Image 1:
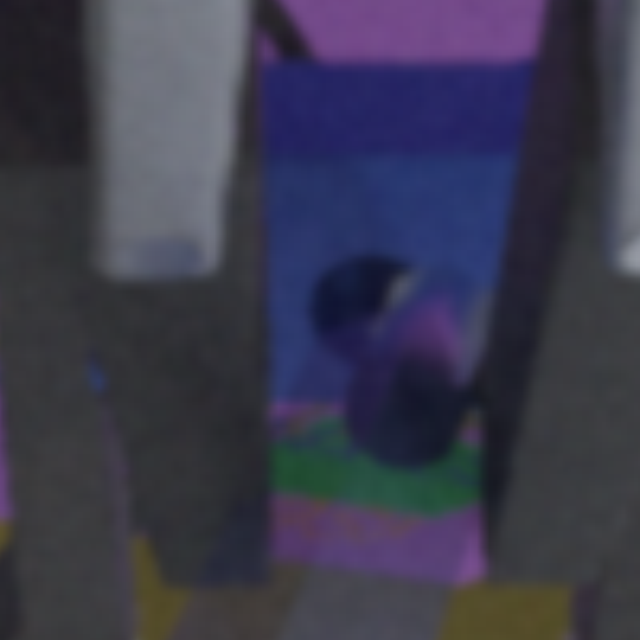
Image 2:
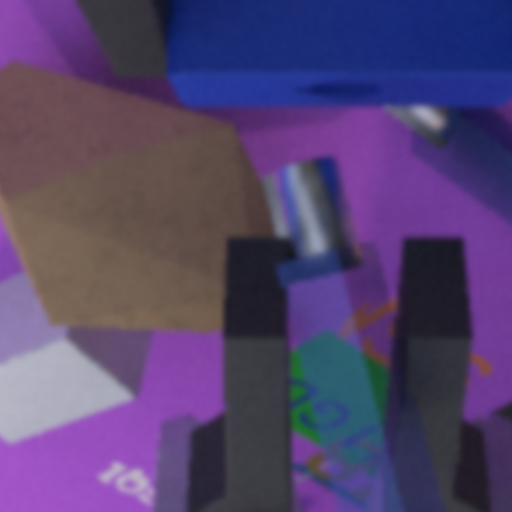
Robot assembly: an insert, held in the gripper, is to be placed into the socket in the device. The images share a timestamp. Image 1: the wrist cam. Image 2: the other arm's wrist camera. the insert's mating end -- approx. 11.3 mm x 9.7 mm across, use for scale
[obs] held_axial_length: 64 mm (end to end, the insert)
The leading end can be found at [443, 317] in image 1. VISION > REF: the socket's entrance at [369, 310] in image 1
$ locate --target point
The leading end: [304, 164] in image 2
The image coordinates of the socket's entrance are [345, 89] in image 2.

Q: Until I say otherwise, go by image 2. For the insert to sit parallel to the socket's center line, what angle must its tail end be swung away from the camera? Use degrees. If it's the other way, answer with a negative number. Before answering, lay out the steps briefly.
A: If it were straight, the insert would be seen about 82° from end-on
It's seen about 83° from end-on
Its tail end leans 83 - 82 = 1° further from the camera, so its leading end points nearer to the camera
Final answer: -1
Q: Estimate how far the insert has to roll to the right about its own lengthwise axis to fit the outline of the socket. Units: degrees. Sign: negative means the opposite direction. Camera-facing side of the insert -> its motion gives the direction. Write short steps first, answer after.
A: Across its leading end, its midline runs from [272, 175] to [336, 154]
Matched to the socket, that would run from [268, 174] to [340, 155]
So it's rolled about 26° to the left
Final answer: 26
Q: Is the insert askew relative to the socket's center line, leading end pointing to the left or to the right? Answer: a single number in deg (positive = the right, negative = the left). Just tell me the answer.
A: -14
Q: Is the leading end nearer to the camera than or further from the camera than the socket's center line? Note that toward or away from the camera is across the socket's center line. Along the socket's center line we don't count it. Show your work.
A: Image 2: leading end at [304, 164], socket at [345, 89]
Image 1: leading end at [443, 317], socket at [369, 310]
Let g be the gap along the axis, d the offset away from image 2's camera, and s the offset to the right in image 2
s ≈ -5.9 mm
In image 2 it looks 10.6 mm out along the axis: 0.98 g + 0.19 d = 10.6
In image 1 it looks 0.9 mm out along the axis: 0.49 g - 0.87 d - 0.04 s = 0.9
Solving: g = 9.9 mm, d = 4.8 mm
Final answer: Further
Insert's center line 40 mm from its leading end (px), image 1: [328, 592]
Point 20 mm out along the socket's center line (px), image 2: [345, 232]
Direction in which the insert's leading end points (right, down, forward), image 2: [-0.25, -0.97, 0.02]
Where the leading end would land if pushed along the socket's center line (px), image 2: [304, 96]
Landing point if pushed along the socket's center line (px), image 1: [438, 258]
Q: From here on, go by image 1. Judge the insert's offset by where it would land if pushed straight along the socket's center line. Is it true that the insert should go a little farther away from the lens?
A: Yes
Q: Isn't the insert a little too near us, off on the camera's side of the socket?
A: Yes
